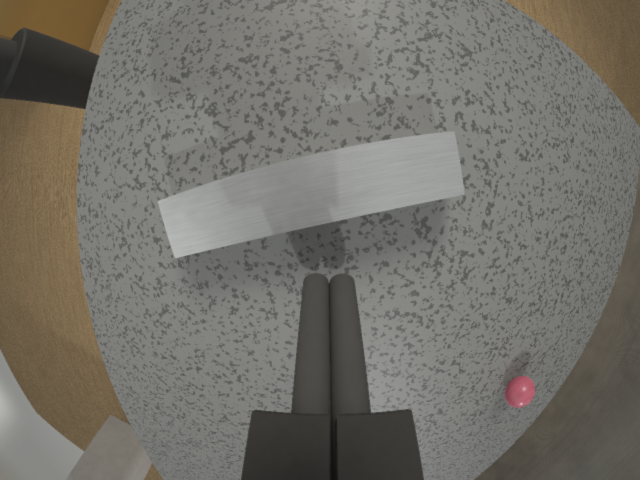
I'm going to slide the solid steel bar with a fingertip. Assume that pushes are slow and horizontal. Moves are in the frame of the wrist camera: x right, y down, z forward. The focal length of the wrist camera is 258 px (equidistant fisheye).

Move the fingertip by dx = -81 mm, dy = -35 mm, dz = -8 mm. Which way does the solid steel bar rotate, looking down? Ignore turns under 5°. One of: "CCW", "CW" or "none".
CW

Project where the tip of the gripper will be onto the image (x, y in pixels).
(184, 221)

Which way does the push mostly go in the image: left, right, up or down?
left

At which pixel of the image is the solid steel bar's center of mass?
(307, 190)

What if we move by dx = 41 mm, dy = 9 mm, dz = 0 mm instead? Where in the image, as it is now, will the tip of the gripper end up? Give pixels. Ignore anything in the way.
(401, 299)
